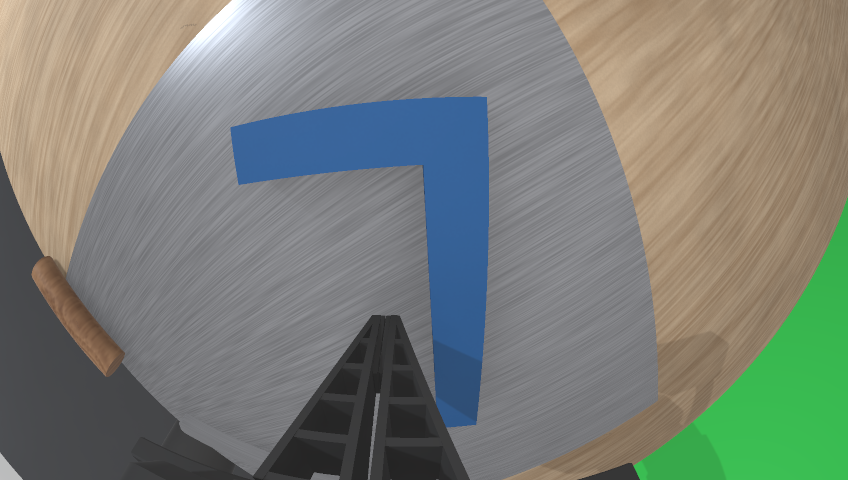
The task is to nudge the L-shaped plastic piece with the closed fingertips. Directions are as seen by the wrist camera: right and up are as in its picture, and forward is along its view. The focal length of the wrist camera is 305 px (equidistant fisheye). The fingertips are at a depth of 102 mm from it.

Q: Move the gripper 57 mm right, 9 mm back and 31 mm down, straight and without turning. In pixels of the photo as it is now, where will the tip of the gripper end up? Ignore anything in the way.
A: (544, 405)

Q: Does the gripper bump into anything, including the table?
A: Yes

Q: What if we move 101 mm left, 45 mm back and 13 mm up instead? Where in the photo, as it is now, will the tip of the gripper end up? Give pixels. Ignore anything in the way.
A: (90, 288)

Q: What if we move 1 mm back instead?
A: (386, 326)

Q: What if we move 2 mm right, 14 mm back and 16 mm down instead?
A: (390, 384)
